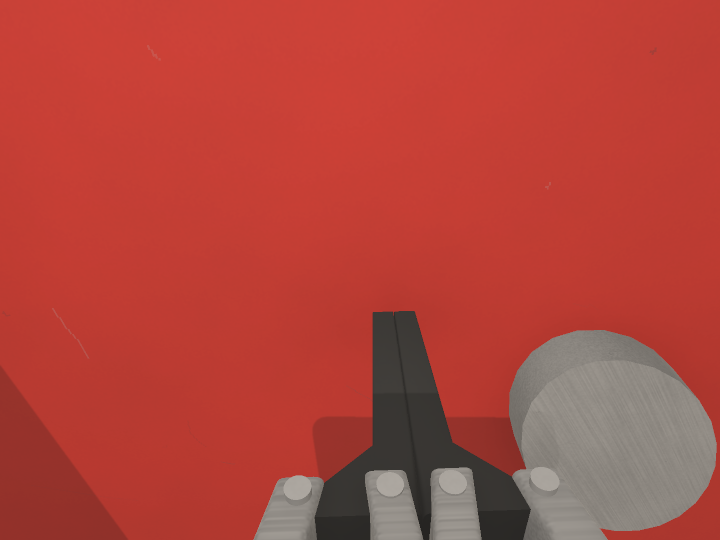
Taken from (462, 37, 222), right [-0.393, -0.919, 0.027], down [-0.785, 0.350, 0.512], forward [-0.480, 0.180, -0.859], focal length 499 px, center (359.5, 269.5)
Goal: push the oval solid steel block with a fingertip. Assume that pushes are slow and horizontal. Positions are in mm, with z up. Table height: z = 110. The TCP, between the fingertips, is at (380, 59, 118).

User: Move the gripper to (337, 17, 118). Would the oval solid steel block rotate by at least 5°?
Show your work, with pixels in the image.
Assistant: The push goes from (393, 342) to (581, 399).
In the image, it goes mostly right.
The center of mass is at (610, 439).
The push's line passes above the center of mass.
Pushing right, above the center of mass, turns it clockwise.
Answer: Yes.
